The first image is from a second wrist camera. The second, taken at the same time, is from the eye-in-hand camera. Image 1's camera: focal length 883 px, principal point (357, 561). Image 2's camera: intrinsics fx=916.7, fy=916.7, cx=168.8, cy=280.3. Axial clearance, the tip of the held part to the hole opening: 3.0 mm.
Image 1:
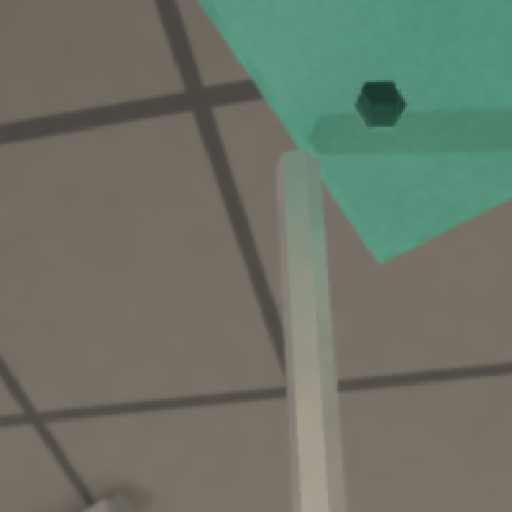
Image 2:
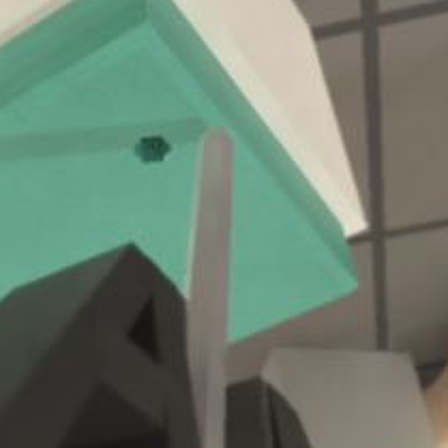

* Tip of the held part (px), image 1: (297, 164)
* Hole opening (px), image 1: (380, 106)
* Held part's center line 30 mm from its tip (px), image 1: (317, 481)
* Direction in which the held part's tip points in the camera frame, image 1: [-0.07, -0.93, 0.36]
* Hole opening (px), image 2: (152, 150)
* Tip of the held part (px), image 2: (216, 140)
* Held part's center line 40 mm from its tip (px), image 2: (199, 388)
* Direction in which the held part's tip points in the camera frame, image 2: [0.07, -0.56, 0.82]
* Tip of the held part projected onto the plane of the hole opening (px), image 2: (213, 122)
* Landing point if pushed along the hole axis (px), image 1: (301, 145)

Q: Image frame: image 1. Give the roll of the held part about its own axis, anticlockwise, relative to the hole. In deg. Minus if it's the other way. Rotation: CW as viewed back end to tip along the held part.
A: 6

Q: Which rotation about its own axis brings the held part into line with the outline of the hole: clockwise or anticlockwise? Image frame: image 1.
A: Clockwise

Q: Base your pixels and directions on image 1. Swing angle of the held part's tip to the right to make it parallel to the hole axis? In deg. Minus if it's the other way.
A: 11

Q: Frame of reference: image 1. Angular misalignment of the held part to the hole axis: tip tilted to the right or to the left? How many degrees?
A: Left, 11°

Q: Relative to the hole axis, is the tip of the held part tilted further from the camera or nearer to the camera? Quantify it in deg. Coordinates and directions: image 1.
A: Nearer, 14°

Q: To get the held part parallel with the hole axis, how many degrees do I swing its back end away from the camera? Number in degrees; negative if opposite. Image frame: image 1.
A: -14

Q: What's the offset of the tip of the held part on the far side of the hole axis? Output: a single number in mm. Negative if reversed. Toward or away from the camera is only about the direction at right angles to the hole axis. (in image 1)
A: 4.8

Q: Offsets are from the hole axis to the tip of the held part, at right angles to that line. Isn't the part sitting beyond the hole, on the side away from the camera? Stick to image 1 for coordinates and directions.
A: Yes
